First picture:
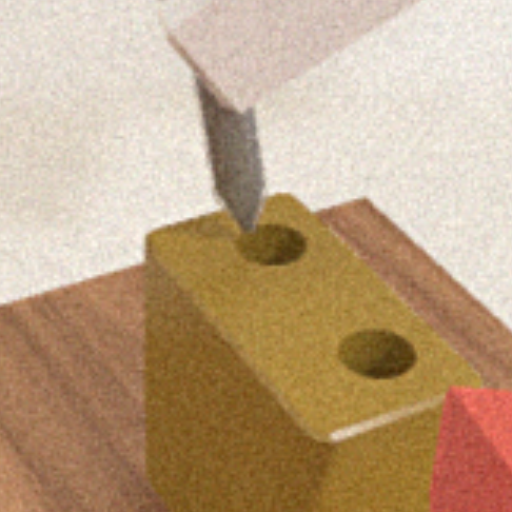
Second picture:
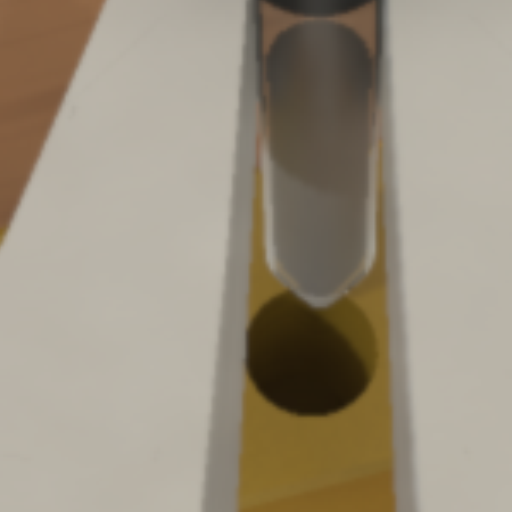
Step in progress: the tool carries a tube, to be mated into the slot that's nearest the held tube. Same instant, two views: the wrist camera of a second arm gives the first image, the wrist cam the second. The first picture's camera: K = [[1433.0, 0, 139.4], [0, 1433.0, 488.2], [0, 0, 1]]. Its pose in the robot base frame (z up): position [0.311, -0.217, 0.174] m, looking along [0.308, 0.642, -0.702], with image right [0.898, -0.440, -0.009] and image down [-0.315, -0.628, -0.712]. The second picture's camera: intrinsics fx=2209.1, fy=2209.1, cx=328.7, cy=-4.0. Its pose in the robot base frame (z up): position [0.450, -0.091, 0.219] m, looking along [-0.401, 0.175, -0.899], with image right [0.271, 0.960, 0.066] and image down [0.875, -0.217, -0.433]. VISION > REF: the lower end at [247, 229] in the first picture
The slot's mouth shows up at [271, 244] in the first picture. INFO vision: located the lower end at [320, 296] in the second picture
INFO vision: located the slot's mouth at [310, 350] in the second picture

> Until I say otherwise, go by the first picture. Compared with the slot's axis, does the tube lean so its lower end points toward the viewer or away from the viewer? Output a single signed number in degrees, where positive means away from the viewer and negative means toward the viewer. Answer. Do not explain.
+7

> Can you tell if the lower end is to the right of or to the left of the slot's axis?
left

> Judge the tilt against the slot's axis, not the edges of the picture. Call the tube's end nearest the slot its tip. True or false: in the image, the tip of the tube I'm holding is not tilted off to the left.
True

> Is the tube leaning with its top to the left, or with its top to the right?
Top to the left
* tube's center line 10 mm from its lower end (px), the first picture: [238, 175]
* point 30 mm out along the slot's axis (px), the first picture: [284, 55]
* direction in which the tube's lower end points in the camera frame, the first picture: [0.18, 0.63, 0.76]
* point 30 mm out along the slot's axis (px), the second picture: [337, 219]
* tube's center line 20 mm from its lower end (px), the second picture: [319, 158]
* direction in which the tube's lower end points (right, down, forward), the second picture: [0.00, 0.60, 0.80]
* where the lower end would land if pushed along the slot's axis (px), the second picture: [318, 306]
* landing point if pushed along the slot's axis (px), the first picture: [246, 245]

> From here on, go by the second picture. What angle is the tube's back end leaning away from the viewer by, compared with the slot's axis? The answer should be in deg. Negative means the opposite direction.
+10

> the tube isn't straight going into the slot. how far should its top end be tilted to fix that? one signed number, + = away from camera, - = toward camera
-10°
